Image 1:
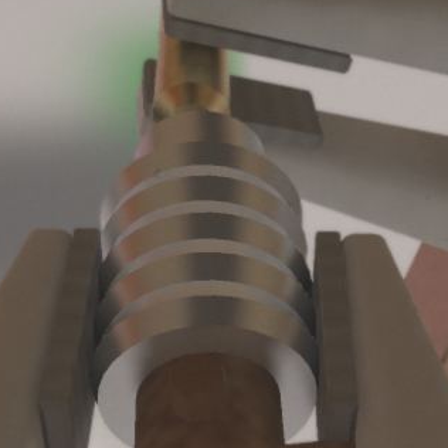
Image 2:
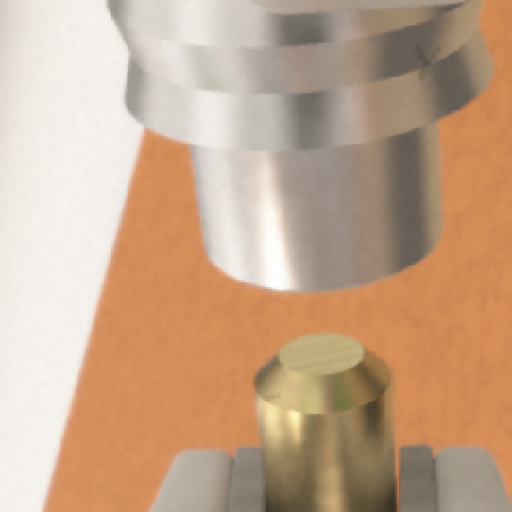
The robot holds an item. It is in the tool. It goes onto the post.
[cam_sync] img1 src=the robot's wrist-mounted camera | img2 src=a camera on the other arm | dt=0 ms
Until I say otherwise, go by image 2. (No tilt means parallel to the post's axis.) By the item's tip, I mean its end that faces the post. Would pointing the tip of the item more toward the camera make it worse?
No
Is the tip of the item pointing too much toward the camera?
No
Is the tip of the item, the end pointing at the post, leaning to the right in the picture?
Yes
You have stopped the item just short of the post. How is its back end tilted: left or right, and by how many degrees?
Left, 2.0°
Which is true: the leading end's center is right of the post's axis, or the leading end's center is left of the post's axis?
right
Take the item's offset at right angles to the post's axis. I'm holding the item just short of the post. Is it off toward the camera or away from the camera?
It's off toward the camera.
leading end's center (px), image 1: [200, 163]
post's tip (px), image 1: [191, 124]
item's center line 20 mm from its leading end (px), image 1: [205, 314]
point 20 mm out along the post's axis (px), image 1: [187, 253]
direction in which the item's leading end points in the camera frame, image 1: [-0.09, -0.71, 0.70]
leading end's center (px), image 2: [325, 237]
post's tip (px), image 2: [321, 353]
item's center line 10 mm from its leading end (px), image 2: [305, 47]
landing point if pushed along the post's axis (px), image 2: [333, 360]
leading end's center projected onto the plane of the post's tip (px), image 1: [201, 120]
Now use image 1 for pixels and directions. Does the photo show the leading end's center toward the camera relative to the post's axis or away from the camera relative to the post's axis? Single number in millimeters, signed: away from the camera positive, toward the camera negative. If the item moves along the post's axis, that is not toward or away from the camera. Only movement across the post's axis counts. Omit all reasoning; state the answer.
-0.5
